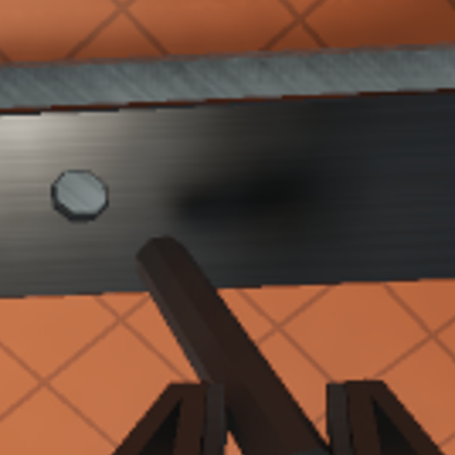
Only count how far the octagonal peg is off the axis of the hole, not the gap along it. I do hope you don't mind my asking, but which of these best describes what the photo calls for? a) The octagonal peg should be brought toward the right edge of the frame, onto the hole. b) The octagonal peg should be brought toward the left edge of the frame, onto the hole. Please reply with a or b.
b

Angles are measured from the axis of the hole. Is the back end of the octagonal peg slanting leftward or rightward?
It slants rightward.

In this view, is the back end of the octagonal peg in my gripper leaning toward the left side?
No

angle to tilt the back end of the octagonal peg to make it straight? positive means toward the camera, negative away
-9°
